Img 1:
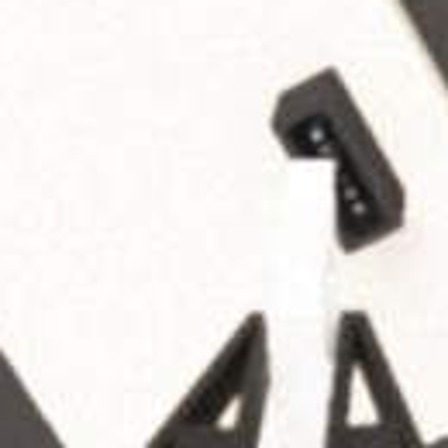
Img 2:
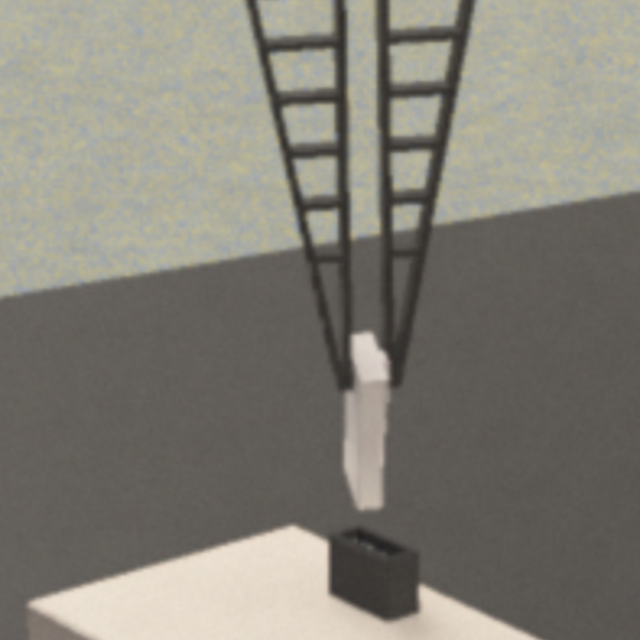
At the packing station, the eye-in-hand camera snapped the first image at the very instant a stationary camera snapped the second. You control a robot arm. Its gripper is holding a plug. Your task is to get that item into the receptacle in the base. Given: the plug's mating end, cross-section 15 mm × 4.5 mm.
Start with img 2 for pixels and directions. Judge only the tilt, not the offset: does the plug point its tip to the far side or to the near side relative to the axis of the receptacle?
far side
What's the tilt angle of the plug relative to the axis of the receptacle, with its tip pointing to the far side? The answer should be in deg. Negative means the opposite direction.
13
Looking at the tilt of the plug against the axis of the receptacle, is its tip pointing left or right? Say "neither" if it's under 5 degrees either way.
neither
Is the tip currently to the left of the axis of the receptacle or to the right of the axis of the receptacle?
left
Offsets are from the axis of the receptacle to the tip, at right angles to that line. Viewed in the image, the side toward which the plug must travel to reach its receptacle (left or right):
Right
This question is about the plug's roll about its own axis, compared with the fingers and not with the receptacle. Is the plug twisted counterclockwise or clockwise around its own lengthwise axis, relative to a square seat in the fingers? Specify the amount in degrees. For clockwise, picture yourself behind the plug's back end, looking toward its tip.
0 degrees
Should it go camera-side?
No.
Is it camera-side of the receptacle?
Yes.
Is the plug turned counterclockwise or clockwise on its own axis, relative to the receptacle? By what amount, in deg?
clockwise, 28 degrees
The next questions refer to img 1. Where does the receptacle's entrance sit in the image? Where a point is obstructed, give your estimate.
[337, 176]
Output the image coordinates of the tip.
[313, 219]
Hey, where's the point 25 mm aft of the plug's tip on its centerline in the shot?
[300, 361]
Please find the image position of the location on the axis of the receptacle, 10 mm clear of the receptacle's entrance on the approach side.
[332, 205]
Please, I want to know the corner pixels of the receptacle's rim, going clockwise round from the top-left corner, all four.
[284, 128], [323, 108], [389, 222], [350, 242]
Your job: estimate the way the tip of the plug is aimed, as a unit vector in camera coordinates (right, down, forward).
[-0.03, -0.49, 0.87]
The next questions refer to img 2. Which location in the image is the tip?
[362, 487]
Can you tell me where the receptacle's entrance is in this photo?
[372, 542]
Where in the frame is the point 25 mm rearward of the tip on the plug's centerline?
[366, 374]
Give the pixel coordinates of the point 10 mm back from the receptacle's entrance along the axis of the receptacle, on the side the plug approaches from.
[372, 492]
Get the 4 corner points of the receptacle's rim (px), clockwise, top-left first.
[337, 533], [358, 527], [409, 550], [387, 557]
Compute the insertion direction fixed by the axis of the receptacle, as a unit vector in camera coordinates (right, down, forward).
[0.04, 0.94, 0.35]
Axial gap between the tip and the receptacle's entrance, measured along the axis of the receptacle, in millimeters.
11.5 mm
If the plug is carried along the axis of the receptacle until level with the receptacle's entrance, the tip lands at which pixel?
[363, 545]
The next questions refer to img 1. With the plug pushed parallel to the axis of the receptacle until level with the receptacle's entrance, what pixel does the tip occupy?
[320, 185]
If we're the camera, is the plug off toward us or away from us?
away from us
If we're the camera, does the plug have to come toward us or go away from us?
toward us
